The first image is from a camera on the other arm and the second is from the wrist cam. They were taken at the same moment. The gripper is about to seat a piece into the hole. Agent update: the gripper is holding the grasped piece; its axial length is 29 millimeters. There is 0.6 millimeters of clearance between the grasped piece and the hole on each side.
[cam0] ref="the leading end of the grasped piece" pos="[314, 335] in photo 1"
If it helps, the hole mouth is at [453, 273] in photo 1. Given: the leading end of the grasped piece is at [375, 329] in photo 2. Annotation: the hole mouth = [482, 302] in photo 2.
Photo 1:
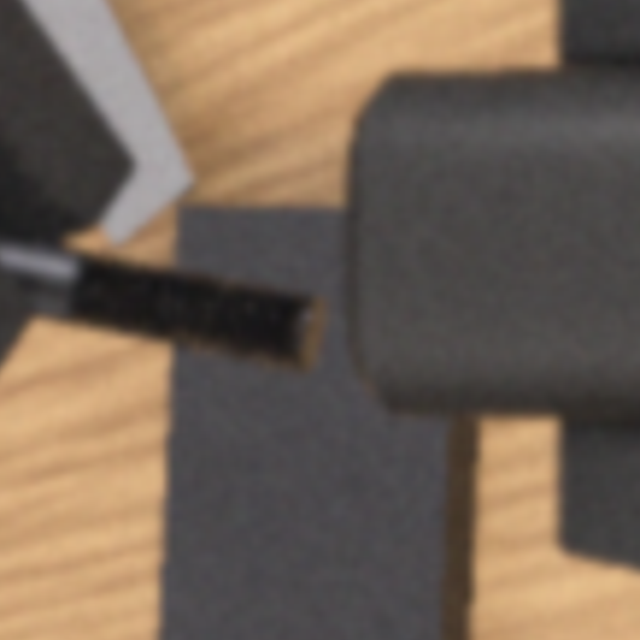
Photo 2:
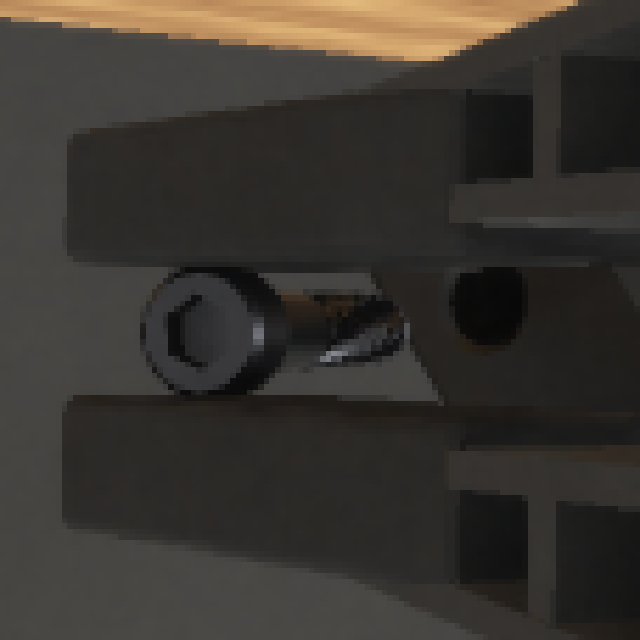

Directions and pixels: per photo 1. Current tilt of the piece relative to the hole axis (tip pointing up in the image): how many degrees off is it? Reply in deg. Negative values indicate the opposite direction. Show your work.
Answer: Tip at [314, 335]
10 mm back along its center line: [154, 303]
If it were straight, that would be at [161, 334]
The difference has a component of 31.7 px up in the image
At about 16.62 px/mm, that's 31.7 / 16.62 = 1.9 mm
Its tail end leans asin(1.9 / 10) = 11° that way, so its tip points down in the image
So: -11

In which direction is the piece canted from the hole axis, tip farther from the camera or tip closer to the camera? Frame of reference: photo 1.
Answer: farther
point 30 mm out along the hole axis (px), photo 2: [217, 292]
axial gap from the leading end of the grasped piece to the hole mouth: 8.9 mm
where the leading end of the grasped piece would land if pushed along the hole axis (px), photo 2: [445, 330]
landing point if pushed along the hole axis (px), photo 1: [454, 336]
